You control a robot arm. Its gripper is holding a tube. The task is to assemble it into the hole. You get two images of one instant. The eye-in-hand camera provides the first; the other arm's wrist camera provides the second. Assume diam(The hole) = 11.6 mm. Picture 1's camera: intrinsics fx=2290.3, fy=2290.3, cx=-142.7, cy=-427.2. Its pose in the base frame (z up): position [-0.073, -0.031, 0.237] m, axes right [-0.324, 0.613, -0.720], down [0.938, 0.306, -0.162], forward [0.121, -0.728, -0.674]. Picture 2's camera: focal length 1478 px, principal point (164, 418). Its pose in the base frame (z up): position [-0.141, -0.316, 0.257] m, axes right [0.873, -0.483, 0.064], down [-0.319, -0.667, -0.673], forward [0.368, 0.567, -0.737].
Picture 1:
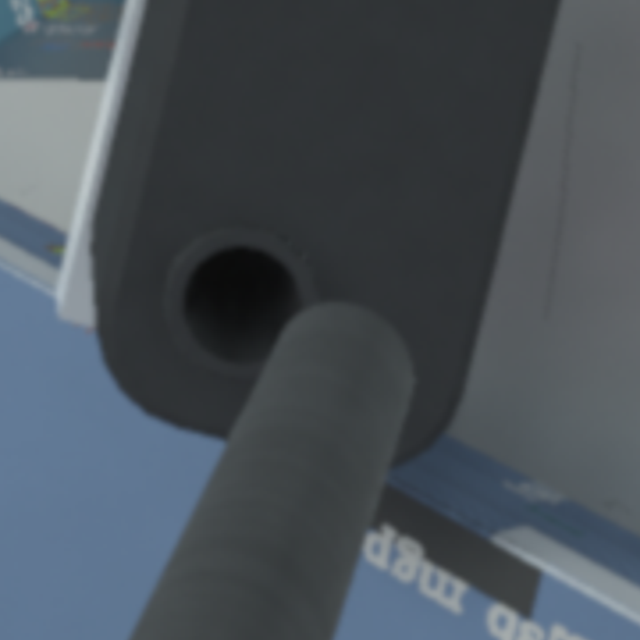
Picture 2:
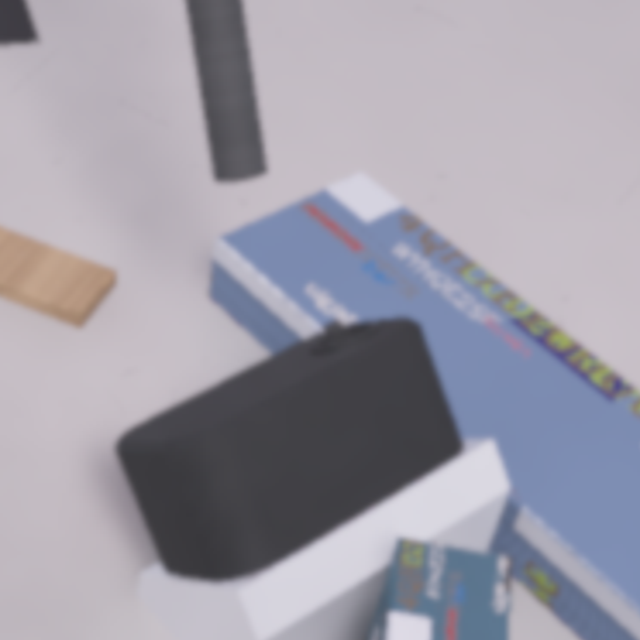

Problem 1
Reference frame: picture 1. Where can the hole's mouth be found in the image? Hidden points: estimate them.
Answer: (241, 304)

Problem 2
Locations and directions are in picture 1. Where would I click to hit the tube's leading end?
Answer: (343, 370)

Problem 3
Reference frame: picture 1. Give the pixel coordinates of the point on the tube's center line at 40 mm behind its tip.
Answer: (257, 582)

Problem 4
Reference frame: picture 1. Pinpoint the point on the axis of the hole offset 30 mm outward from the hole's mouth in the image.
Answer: (272, 416)

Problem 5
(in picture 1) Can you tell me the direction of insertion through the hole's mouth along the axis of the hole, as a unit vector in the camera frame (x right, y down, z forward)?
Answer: [0.08, 0.00, 1.00]

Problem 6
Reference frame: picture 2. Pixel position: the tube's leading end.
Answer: (240, 175)

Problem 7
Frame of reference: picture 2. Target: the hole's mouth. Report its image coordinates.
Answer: (343, 334)

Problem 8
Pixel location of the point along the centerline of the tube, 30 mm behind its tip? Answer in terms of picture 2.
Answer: (217, 24)

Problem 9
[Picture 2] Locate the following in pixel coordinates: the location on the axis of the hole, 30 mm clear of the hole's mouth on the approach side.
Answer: (292, 197)

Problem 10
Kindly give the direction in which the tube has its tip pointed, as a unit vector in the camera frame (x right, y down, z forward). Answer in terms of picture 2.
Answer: [0.17, 0.91, 0.37]

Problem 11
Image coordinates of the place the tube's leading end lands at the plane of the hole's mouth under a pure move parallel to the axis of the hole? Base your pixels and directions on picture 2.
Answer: (306, 349)

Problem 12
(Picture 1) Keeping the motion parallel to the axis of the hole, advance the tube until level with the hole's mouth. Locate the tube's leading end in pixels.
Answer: (292, 236)

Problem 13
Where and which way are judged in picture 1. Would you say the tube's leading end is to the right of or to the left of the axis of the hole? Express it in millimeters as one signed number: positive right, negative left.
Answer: 6.7

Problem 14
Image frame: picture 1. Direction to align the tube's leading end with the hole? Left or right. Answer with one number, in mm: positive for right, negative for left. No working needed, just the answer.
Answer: -6.7

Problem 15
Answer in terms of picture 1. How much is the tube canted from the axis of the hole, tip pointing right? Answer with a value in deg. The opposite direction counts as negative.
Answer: 15

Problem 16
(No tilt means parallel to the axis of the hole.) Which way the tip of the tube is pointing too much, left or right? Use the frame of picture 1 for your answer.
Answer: It points too much to the right.

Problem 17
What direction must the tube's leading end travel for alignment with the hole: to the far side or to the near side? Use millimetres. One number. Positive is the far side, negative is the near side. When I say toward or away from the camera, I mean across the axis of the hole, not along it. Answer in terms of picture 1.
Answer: 5.0

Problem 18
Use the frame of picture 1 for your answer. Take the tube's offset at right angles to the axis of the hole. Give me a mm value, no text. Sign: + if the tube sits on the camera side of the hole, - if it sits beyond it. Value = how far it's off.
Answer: 5.0
